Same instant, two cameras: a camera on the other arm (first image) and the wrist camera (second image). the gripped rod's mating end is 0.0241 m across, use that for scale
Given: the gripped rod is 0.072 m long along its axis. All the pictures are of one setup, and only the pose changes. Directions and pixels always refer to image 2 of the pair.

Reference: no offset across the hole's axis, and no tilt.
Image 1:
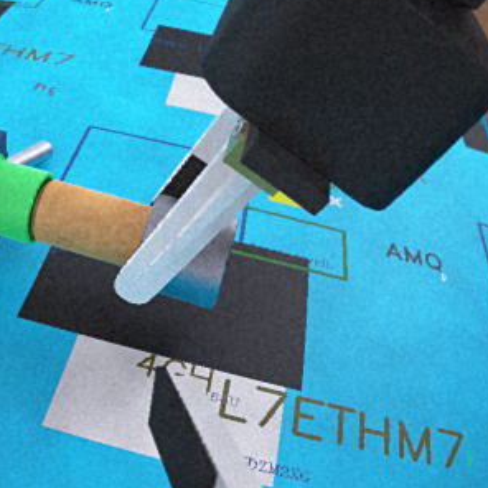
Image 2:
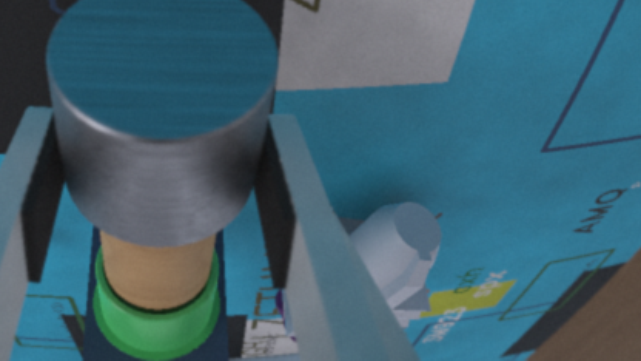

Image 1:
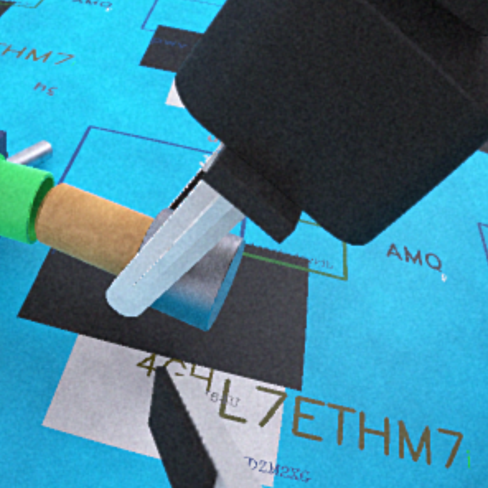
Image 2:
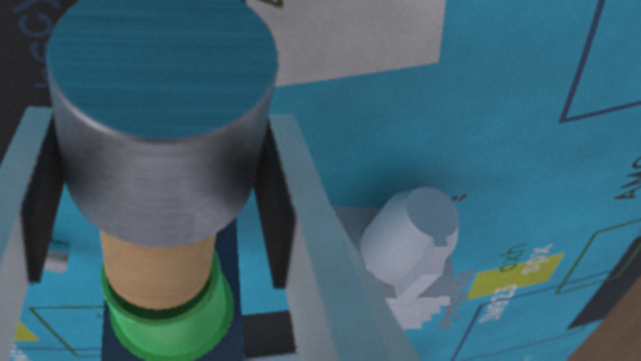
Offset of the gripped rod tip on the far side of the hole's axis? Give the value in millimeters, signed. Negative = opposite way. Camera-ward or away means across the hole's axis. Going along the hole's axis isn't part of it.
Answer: +0.2
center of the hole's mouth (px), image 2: [159, 271]

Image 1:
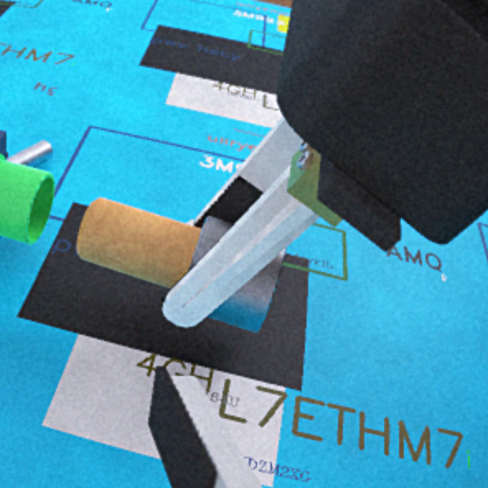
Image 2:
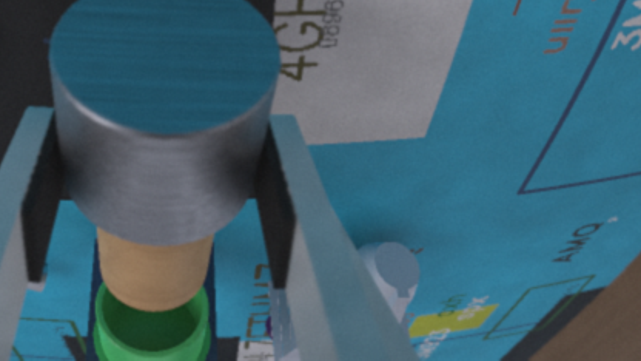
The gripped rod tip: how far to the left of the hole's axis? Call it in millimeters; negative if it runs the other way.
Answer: -0.2
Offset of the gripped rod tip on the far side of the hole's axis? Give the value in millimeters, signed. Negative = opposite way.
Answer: +2.1
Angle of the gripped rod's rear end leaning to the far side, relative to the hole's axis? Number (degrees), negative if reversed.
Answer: +1
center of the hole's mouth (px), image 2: [152, 305]
